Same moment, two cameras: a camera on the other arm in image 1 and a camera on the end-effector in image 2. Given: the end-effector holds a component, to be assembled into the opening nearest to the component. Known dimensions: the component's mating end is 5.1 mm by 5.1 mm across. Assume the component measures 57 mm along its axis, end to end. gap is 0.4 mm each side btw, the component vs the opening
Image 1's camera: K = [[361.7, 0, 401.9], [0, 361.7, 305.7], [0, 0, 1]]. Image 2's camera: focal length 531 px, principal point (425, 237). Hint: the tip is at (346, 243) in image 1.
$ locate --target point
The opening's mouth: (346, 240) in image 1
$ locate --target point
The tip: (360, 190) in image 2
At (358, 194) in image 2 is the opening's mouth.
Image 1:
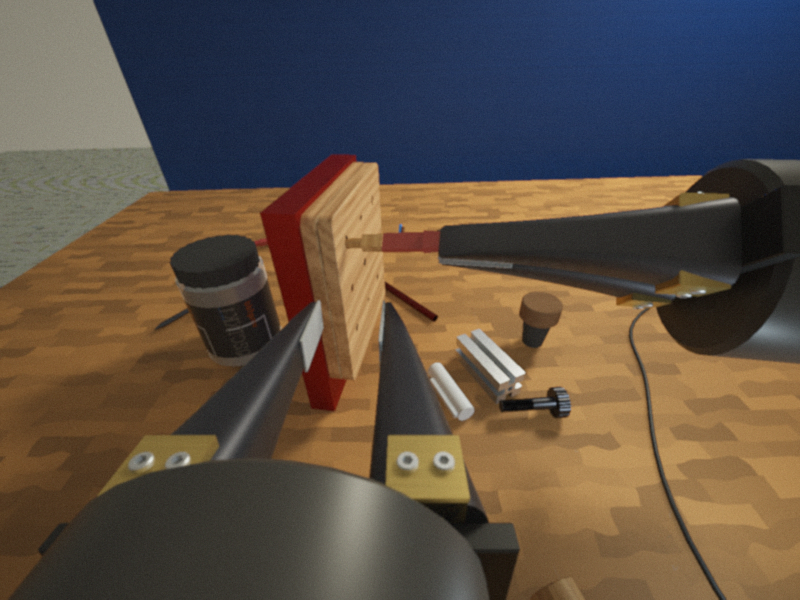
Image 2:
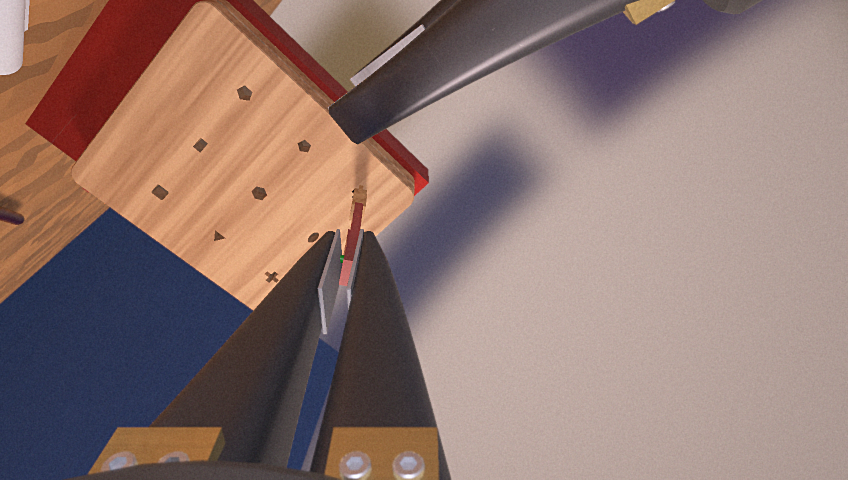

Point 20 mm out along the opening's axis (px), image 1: (385, 242)
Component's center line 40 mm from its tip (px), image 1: (425, 241)
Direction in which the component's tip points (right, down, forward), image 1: [-0.99, -0.01, 0.17]
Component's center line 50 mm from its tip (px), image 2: (350, 260)
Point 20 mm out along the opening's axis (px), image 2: (352, 216)
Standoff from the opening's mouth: 0.3 mm
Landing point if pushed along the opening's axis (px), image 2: (360, 190)
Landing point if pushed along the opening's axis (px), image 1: (345, 243)
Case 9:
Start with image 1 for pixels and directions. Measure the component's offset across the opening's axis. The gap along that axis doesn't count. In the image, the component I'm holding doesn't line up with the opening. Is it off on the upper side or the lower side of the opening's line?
lower
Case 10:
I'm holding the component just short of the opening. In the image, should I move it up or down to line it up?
up
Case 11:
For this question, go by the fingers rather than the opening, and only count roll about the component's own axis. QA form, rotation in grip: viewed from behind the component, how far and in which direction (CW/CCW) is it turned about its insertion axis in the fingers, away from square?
13.3° CW
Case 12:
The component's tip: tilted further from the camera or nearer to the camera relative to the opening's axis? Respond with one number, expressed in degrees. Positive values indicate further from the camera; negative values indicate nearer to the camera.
1.1
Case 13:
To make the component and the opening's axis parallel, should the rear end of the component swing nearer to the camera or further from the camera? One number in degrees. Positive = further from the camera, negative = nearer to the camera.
1.1
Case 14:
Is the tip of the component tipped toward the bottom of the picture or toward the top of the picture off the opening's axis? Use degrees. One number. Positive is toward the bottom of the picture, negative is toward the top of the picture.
4.4
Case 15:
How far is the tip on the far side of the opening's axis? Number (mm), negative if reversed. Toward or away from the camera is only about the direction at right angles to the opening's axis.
-1.4
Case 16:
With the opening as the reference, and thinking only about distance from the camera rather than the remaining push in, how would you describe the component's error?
Closer to the camera than the target
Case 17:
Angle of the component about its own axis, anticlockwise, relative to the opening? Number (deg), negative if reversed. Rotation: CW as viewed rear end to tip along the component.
32.4
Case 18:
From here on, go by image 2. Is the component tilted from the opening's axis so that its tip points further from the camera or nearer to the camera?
Nearer
